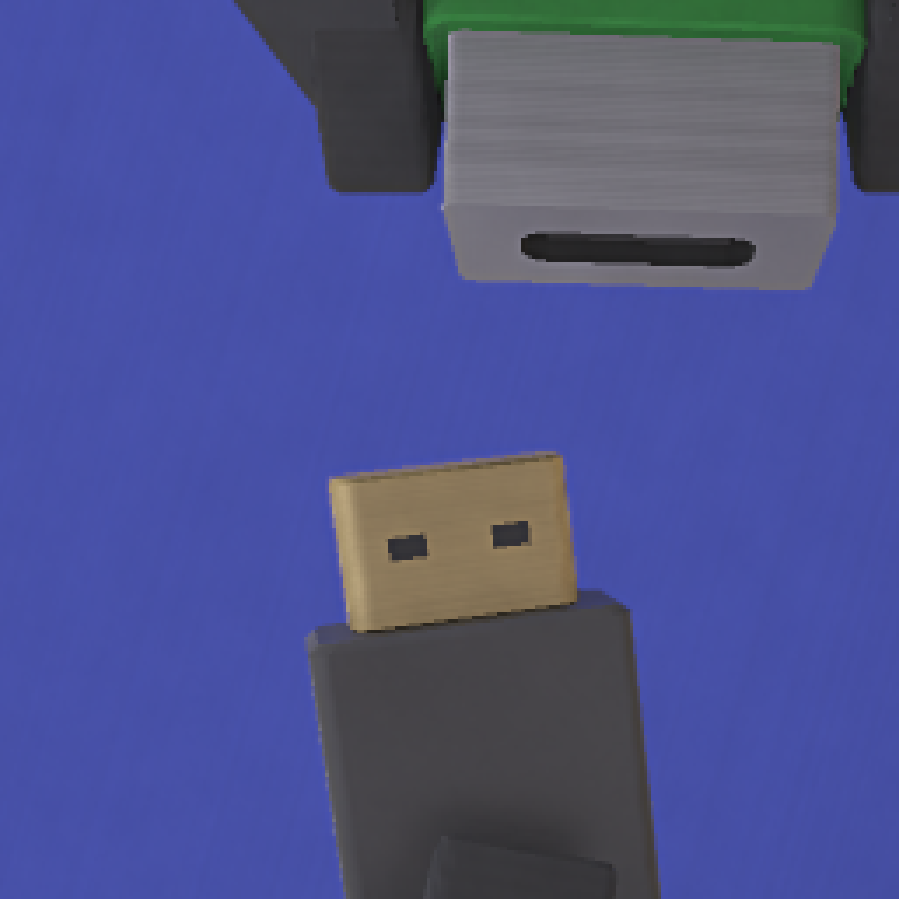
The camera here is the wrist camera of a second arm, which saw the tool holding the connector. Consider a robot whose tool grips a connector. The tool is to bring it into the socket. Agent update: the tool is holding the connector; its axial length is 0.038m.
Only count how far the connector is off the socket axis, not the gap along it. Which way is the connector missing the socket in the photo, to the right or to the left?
It's missing it to the left.

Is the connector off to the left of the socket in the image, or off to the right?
It's off to the left.

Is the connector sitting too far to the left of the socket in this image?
Yes

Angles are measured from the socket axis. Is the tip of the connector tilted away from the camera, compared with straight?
No

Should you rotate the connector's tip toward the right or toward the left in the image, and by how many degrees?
Toward the right, 8.2°
